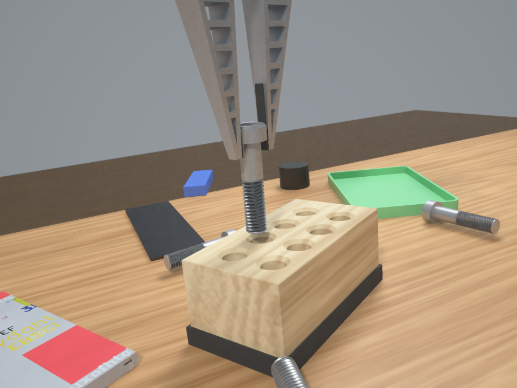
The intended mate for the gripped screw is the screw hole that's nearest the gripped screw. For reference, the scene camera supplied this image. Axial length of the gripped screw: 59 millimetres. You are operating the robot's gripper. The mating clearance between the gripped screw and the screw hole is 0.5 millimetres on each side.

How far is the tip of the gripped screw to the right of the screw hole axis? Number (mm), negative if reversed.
-2.3
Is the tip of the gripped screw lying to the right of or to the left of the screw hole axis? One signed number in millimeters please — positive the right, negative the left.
-2.3
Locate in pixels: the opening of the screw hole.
[261, 237]
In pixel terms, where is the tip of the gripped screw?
[256, 230]
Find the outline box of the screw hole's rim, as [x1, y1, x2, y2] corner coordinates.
[249, 233, 273, 242]
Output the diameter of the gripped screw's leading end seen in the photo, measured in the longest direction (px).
21
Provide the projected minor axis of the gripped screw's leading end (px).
8
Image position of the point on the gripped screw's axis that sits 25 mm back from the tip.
[253, 187]
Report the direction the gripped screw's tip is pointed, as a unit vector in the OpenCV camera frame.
[0.07, 0.95, 0.30]
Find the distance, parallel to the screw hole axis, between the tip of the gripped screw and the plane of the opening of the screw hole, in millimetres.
4.0 mm
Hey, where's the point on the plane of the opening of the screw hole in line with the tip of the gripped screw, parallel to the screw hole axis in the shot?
[257, 236]
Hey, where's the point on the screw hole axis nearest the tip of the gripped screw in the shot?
[260, 231]
